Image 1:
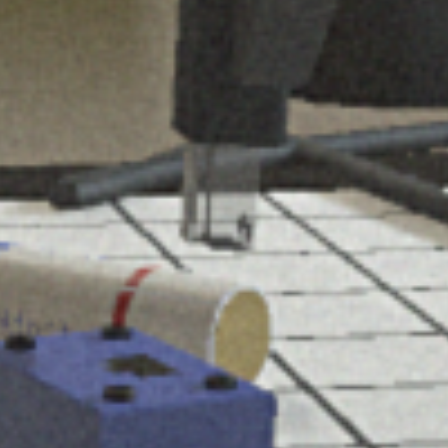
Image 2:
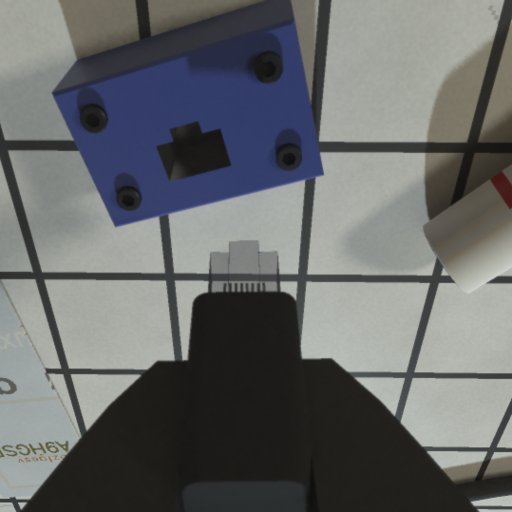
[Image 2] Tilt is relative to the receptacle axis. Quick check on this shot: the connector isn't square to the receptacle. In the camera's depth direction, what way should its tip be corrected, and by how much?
Away from the camera, 3°

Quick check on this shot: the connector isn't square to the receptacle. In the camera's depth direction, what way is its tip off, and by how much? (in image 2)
Toward the camera, 3°

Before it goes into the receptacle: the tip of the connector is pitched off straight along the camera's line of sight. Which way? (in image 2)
Toward the lens

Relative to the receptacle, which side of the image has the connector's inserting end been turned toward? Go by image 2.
Left

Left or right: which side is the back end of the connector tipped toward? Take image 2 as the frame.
Right

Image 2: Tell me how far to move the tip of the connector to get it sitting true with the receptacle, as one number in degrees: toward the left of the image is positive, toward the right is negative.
-2°

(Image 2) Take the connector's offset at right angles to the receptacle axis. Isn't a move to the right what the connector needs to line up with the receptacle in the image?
No

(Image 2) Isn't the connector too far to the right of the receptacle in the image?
Yes

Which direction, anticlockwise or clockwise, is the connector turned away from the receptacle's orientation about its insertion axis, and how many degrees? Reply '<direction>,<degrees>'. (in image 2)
clockwise,15

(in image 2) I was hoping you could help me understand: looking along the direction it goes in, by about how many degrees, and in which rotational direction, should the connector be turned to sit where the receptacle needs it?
15° counterclockwise

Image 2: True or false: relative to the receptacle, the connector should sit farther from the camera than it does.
False
